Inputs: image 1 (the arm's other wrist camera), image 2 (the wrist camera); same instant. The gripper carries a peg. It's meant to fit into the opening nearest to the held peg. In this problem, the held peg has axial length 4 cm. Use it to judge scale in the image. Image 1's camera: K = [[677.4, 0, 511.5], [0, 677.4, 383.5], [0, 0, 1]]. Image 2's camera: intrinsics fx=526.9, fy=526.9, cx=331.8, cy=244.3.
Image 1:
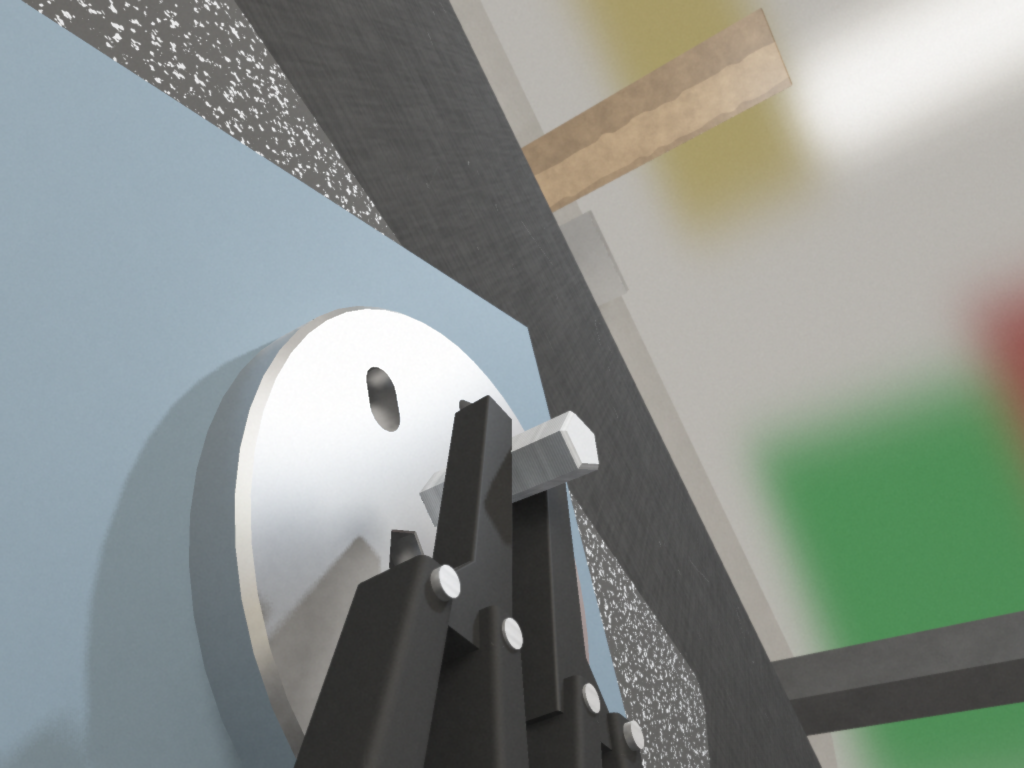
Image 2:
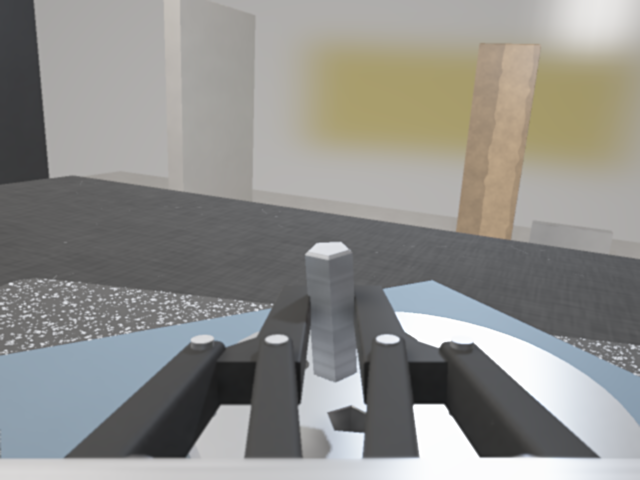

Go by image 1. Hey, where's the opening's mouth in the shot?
(408, 557)

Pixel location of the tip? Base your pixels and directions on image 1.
(438, 503)

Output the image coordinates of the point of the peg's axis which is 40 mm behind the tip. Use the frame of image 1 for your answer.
(582, 441)

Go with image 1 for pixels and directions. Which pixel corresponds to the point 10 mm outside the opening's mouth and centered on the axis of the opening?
(443, 545)

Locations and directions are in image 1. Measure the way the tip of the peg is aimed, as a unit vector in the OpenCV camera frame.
[-0.78, 0.40, 0.49]

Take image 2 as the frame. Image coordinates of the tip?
(335, 372)

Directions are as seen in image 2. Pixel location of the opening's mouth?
(350, 419)

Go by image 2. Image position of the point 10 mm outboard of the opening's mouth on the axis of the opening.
(353, 389)

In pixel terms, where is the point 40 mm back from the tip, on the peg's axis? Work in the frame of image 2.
(328, 249)

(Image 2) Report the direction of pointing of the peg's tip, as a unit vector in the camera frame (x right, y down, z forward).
[0.05, 0.94, 0.33]

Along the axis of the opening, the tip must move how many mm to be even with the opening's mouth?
10.7 mm

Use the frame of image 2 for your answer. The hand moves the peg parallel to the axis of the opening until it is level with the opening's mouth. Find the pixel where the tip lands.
(333, 402)

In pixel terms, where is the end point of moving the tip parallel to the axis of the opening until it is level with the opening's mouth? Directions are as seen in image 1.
(401, 516)

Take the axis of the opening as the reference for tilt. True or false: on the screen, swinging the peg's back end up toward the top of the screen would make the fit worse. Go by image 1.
True

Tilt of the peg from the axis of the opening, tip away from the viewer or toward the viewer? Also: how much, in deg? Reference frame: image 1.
away, 6.7 deg

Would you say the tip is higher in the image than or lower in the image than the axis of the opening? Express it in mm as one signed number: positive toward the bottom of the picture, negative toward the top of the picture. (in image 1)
-9.4

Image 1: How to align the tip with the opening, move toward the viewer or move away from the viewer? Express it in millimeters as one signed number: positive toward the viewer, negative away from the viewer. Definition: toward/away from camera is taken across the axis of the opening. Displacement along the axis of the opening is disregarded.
2.3

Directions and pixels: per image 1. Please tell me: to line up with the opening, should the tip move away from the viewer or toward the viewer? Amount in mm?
toward, 2.3 mm
